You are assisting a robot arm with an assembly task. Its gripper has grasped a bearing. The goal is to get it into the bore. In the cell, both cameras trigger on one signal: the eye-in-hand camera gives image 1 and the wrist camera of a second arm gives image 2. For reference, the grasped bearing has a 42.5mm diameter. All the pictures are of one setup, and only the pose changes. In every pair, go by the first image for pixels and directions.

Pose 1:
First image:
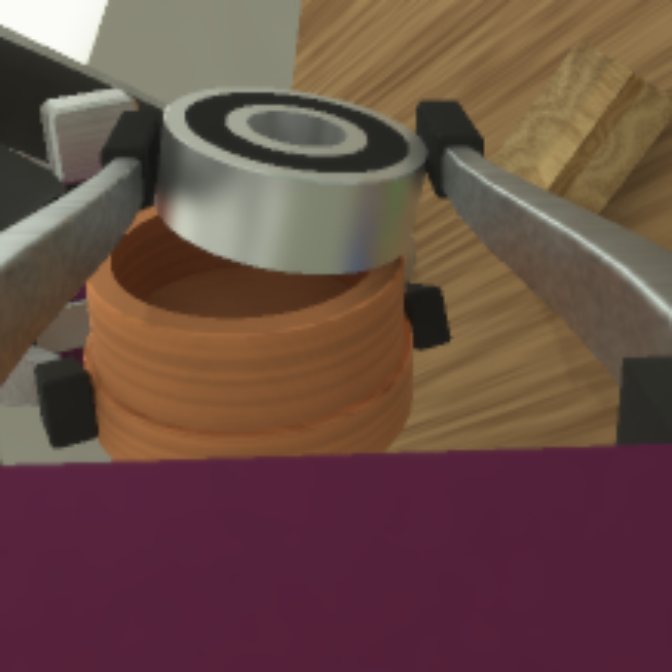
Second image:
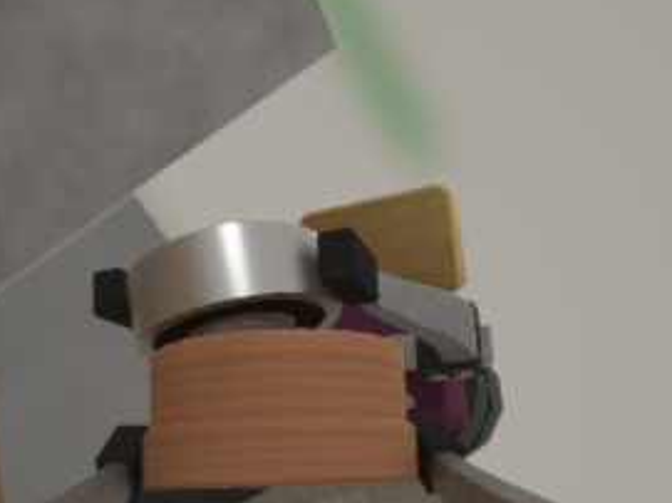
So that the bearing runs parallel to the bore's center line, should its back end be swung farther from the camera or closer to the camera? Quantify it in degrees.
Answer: 1° farther
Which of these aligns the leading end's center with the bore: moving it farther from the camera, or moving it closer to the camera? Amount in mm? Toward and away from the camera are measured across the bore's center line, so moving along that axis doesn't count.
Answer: 2.9 mm closer
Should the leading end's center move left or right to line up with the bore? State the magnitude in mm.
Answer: 6.6 mm left

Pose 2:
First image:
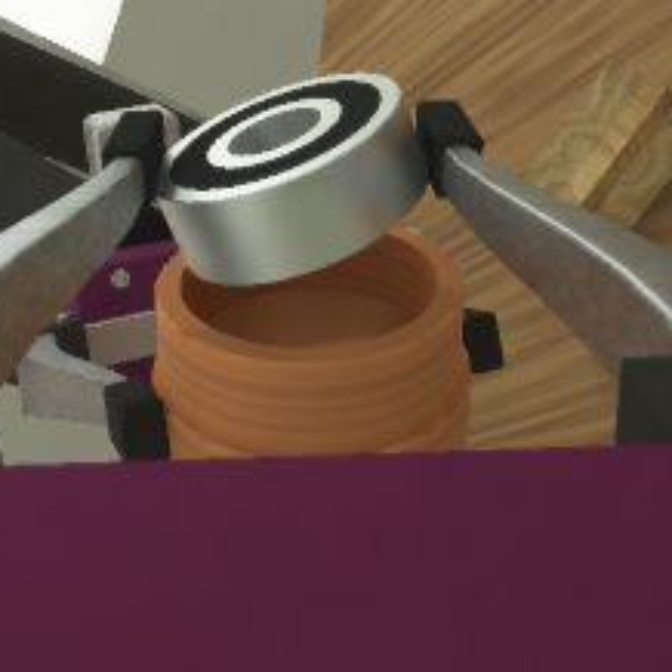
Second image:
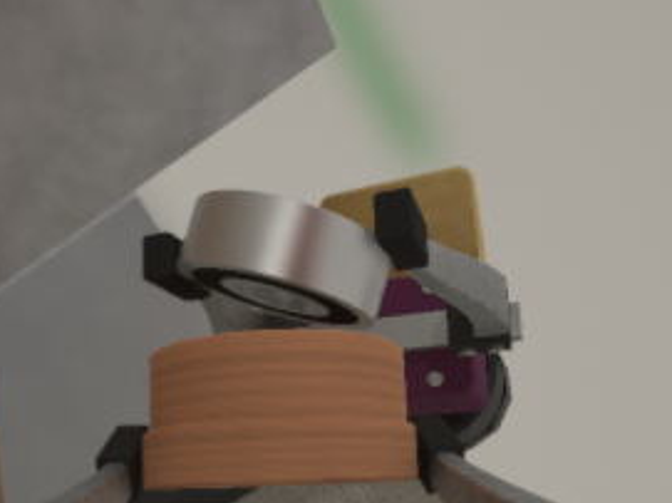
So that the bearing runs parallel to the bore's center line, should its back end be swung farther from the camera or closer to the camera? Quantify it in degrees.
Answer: 2° farther
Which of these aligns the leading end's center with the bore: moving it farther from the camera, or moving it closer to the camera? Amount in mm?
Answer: 0.0 mm
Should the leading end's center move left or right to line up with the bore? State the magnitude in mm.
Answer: 0.3 mm right

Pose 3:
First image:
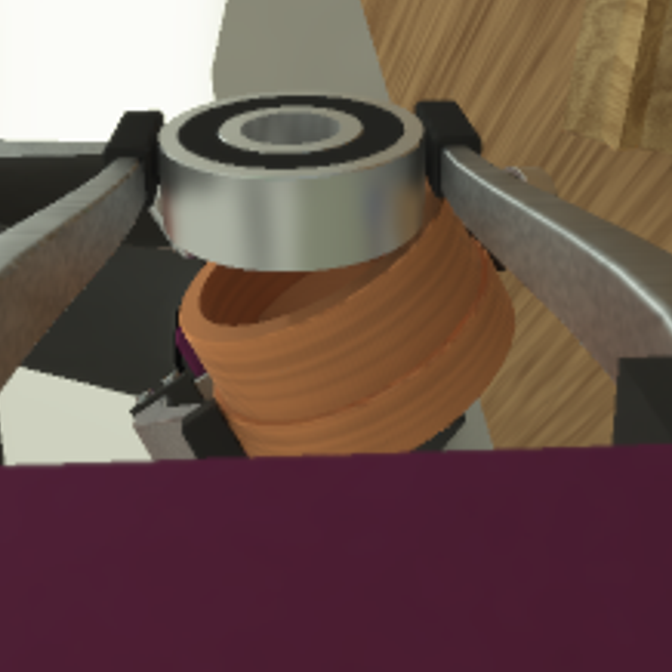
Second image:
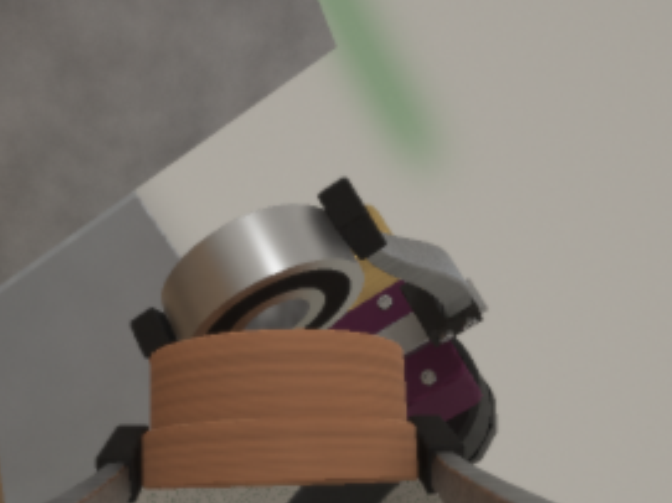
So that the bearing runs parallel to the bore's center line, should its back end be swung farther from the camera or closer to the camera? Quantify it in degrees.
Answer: 7° farther
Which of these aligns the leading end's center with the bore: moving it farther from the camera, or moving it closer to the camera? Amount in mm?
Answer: 7.1 mm farther
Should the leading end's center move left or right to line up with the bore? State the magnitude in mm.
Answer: 0.8 mm left

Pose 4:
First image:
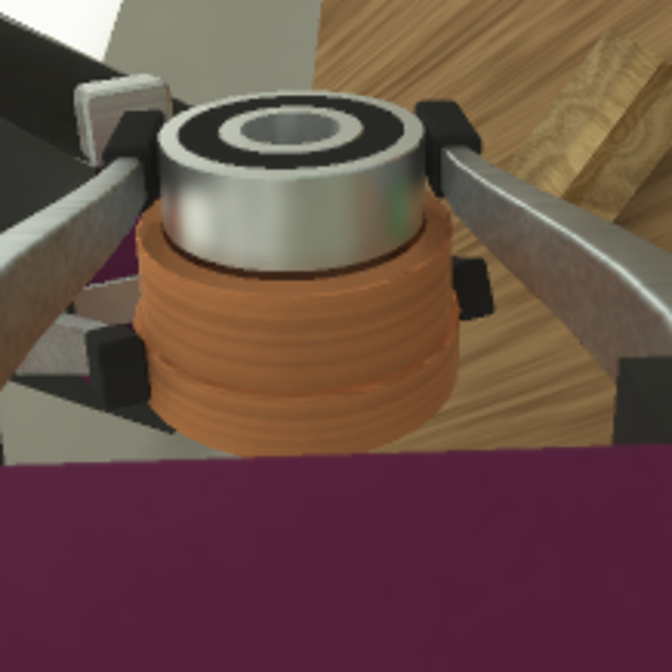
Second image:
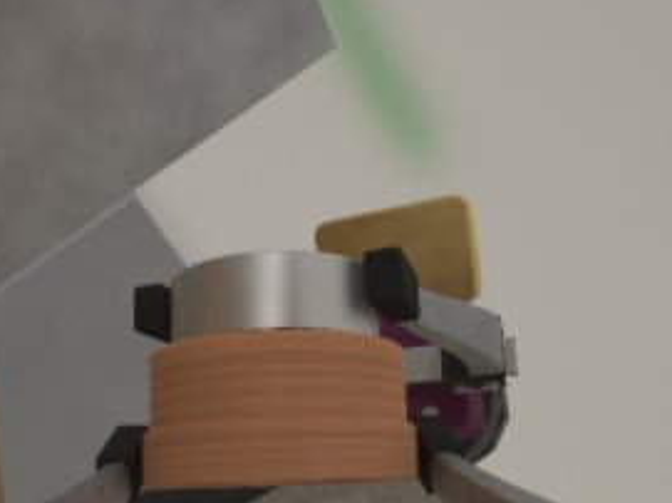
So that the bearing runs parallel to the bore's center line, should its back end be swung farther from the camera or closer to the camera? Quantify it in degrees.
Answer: 0°
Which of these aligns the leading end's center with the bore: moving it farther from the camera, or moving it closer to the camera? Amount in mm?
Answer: 0.0 mm
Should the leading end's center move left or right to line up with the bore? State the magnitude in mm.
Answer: 0.0 mm

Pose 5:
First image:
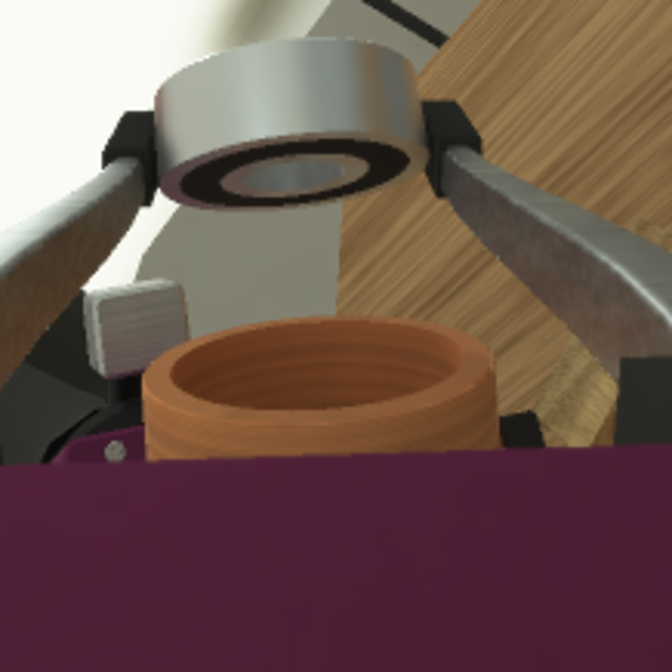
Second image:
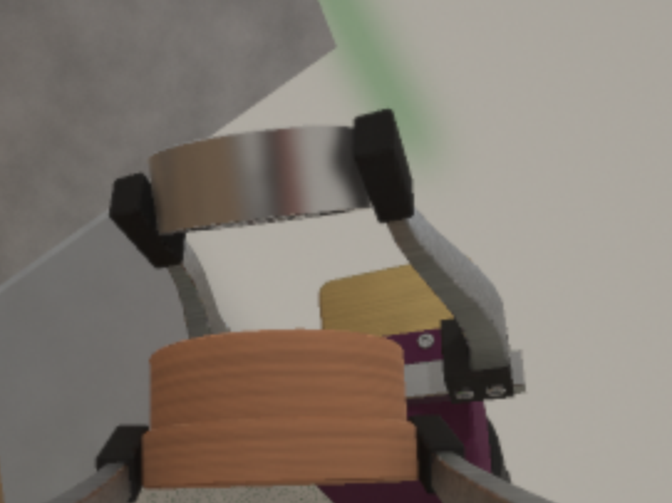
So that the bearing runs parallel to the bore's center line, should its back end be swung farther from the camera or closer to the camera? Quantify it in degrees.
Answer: 21° closer
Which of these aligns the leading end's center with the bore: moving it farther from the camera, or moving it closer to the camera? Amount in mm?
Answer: 7.2 mm closer
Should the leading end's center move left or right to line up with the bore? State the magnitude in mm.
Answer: 1.3 mm right
